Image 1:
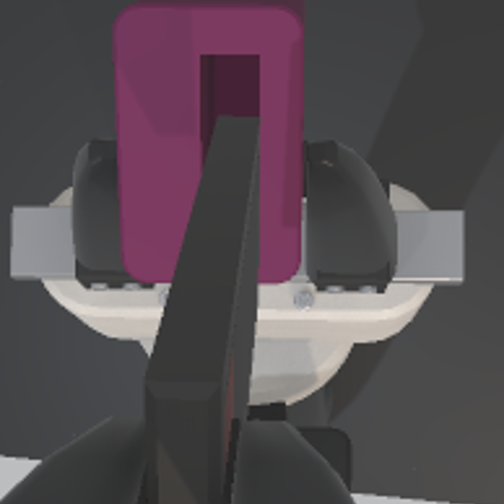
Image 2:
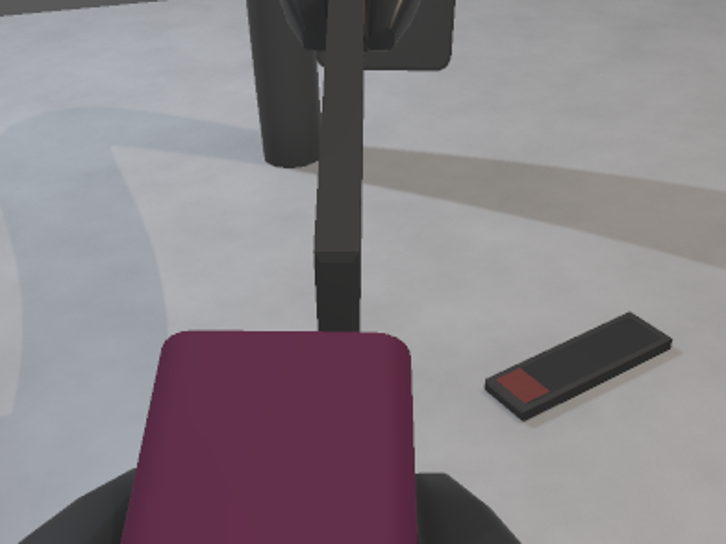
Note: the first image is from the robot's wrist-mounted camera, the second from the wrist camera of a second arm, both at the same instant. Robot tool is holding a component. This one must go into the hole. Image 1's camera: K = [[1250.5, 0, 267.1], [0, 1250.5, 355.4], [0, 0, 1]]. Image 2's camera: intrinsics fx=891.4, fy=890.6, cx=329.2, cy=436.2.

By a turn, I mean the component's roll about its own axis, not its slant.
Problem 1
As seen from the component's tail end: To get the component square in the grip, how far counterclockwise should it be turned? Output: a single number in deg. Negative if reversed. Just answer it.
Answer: 0.0
